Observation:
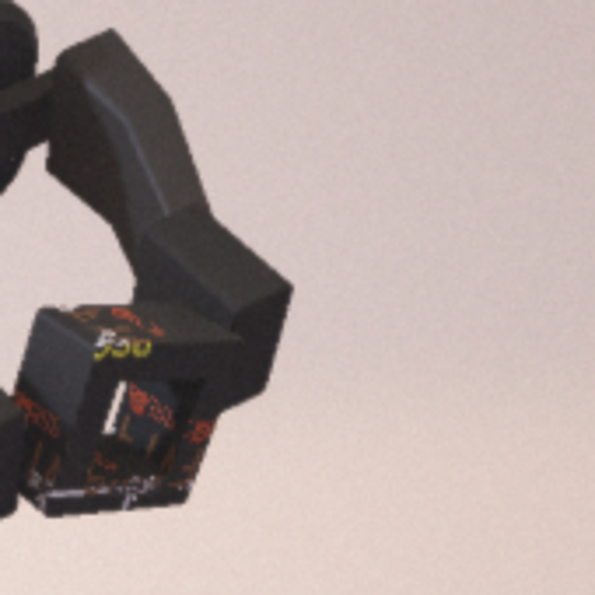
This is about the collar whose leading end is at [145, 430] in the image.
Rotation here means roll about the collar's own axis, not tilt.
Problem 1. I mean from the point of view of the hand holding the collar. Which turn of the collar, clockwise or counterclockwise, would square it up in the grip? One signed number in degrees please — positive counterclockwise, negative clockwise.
-24
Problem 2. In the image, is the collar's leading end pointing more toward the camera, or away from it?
Toward
